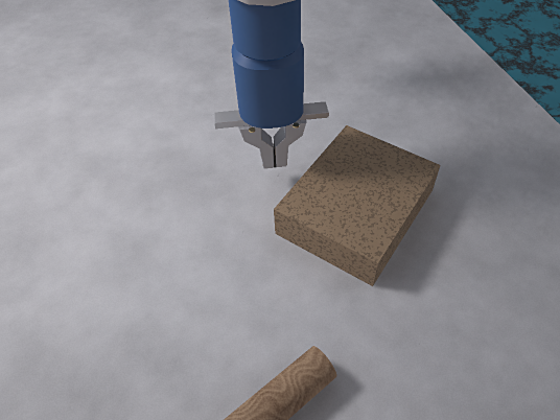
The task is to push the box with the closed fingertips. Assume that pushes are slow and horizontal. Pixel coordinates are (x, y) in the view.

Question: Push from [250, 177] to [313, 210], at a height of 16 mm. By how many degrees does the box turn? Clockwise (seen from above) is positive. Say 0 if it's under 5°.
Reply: -18
